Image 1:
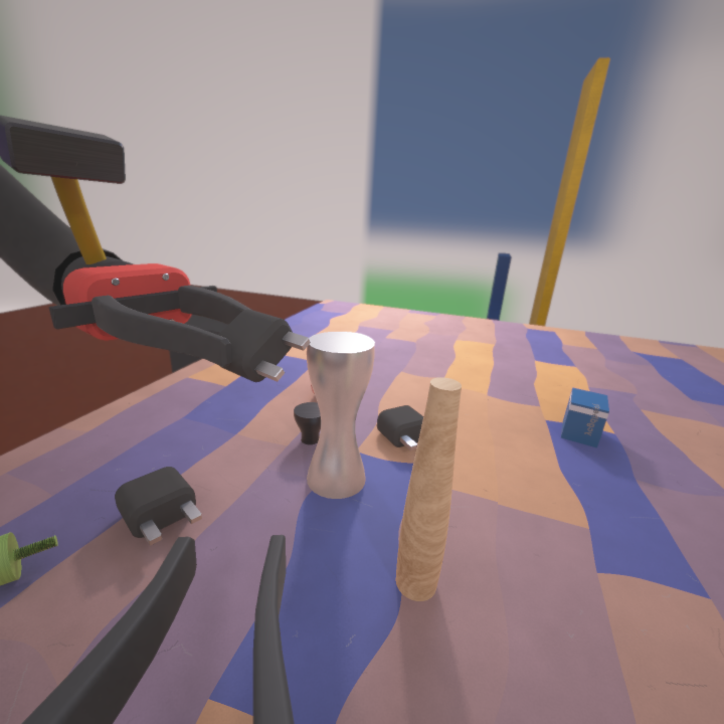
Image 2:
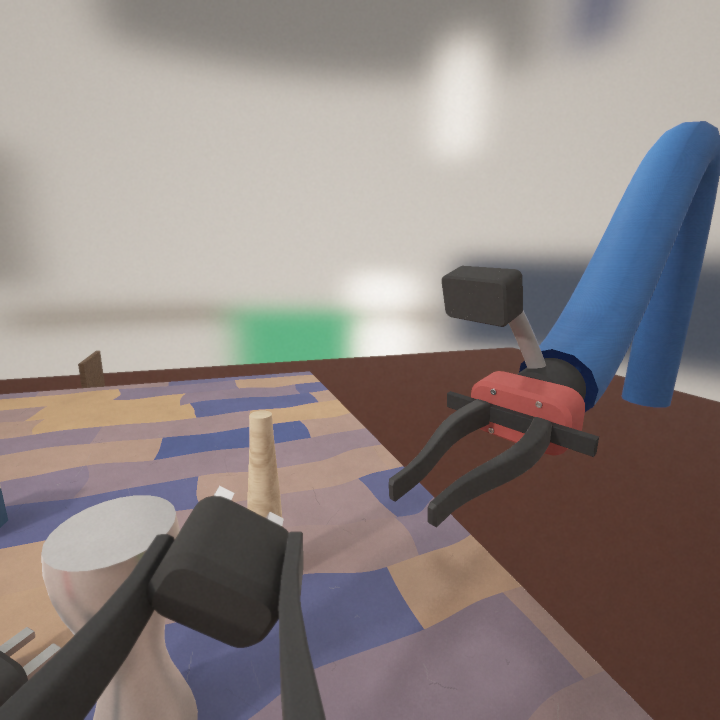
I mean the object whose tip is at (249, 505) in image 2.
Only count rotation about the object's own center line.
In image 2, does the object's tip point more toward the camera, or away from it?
Away
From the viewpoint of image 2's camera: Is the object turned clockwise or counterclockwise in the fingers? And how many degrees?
Clockwise, 31.8°
